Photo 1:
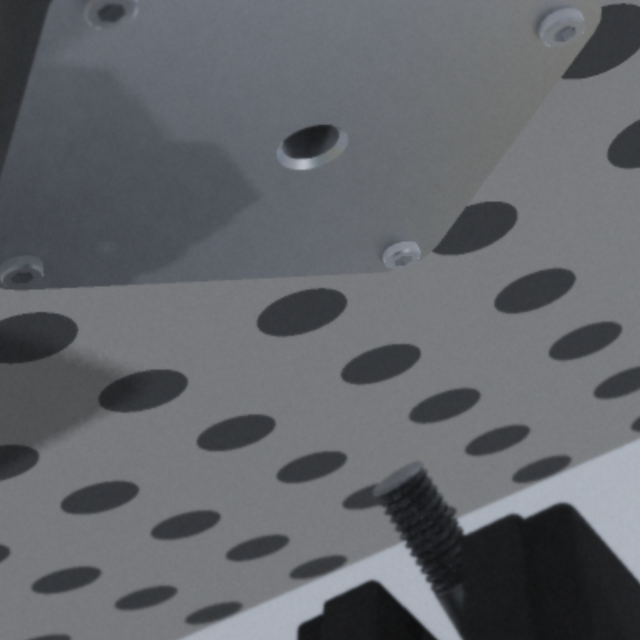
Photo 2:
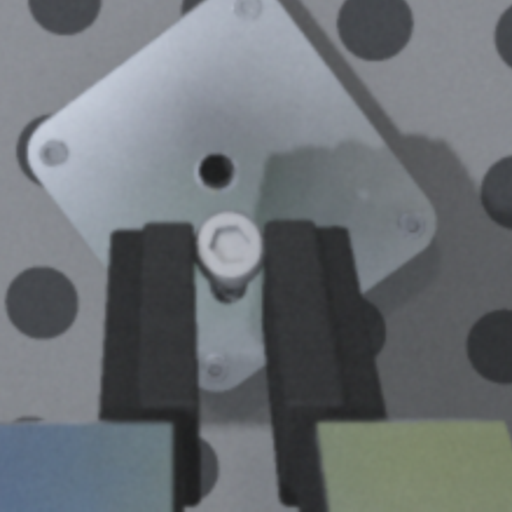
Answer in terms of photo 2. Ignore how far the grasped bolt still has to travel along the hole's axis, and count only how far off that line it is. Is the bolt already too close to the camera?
No
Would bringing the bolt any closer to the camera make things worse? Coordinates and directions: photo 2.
No
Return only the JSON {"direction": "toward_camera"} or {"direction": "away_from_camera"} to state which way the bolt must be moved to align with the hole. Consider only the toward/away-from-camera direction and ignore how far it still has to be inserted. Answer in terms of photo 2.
{"direction": "toward_camera"}
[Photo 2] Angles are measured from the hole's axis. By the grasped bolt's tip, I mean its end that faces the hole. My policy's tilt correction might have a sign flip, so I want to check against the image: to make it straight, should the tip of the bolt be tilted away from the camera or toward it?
The tip should be tilted toward the camera.
